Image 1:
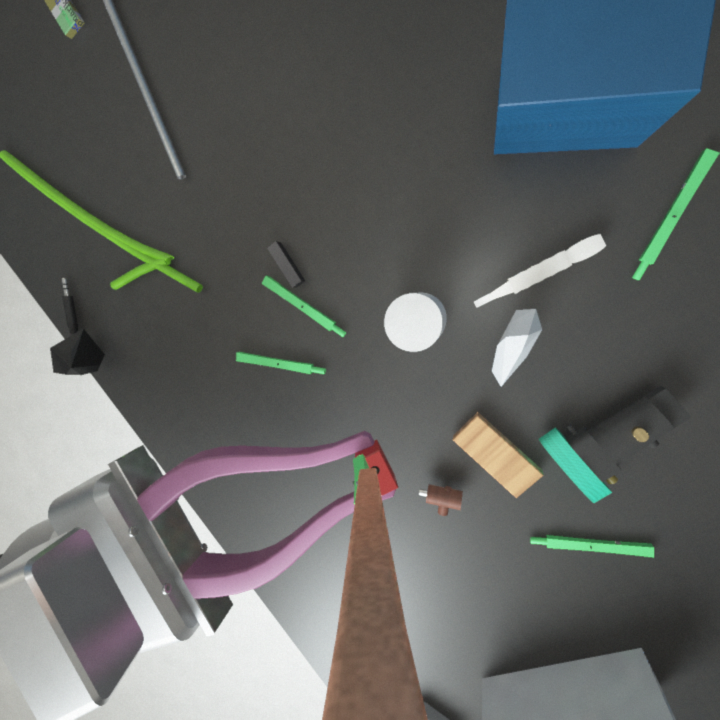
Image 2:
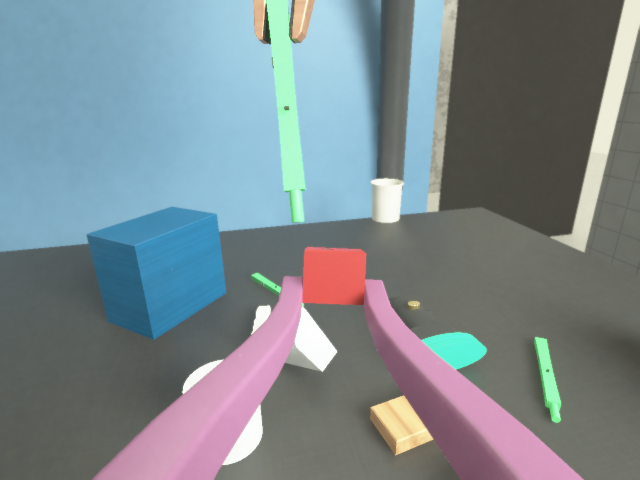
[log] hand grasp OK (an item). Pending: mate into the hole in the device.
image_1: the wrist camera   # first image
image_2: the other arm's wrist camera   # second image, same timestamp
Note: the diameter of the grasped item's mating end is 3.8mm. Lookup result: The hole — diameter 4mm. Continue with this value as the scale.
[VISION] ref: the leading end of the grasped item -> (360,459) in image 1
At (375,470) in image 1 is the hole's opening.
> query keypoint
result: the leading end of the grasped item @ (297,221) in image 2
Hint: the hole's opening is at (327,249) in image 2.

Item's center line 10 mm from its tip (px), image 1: (361,464)
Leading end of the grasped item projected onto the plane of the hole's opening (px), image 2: (296,248)
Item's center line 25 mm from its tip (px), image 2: (290,140)

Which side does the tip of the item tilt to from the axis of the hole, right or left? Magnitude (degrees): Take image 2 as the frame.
8° right

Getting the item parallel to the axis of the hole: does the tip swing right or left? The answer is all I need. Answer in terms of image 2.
Left
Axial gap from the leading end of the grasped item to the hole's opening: 8.1 mm
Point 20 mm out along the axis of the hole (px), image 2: (330,184)

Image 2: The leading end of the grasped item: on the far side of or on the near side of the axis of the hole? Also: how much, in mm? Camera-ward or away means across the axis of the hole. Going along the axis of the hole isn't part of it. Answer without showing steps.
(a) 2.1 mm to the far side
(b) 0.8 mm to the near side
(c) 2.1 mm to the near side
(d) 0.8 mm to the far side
c

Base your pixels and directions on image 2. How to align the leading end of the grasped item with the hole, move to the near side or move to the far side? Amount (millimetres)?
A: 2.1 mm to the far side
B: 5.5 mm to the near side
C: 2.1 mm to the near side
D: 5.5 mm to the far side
A
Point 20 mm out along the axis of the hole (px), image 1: (378,489)
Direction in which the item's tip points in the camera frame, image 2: [0.09, 1.00, 0.00]
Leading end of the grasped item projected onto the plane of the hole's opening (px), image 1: (360,453)

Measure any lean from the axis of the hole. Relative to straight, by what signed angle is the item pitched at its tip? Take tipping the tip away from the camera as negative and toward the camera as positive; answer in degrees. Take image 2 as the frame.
+4°

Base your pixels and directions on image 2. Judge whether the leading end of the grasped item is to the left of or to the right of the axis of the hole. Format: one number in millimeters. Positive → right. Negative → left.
-9.5

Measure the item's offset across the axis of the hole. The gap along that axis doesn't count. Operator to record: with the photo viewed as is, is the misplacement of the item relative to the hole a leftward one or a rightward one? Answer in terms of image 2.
Leftward
